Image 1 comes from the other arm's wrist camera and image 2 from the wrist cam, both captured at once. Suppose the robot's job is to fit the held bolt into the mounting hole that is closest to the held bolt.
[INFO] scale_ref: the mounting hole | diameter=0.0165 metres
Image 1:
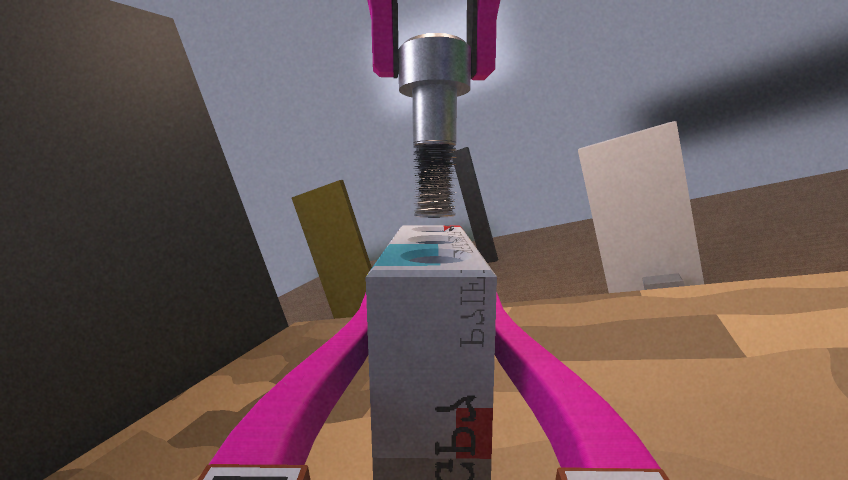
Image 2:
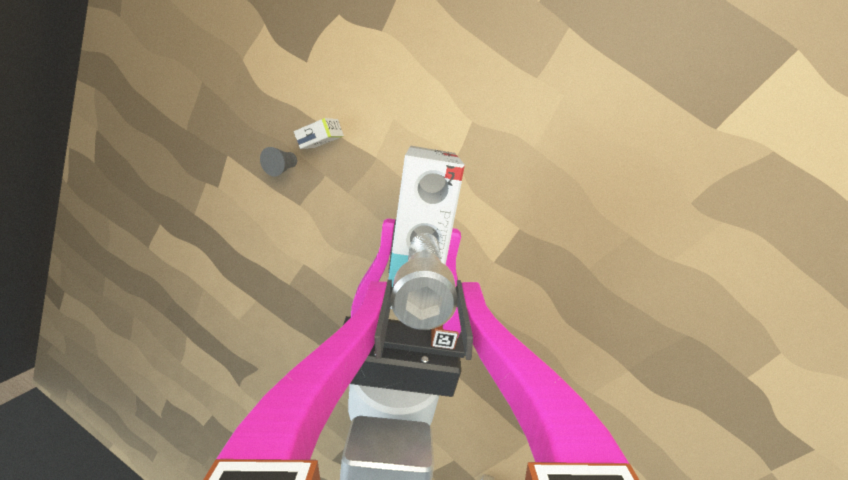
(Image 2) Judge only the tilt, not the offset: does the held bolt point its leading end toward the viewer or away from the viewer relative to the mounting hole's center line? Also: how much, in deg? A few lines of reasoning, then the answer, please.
Leading end at (424, 246)
50 mm back along its center line: (424, 293)
If it were straight, that would be at (424, 293)
The difference has a component of 0.0 px away from the viewer
At about 2.29 px/mm, that's 0.0 / 2.29 = 0.0 mm
Its back end leans asin(0.0 / 50) = 0° that way
=> 0°
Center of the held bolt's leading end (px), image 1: (434, 215)
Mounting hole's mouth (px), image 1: (434, 239)
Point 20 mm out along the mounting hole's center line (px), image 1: (434, 184)
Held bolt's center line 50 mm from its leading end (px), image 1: (434, 70)
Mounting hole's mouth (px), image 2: (424, 240)
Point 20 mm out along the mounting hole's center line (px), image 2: (424, 254)
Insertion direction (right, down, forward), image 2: [0.01, -0.35, 0.94]
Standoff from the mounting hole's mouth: 8.7 mm
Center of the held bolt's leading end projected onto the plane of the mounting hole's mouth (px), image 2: (424, 240)
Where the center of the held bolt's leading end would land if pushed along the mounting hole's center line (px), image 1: (434, 239)
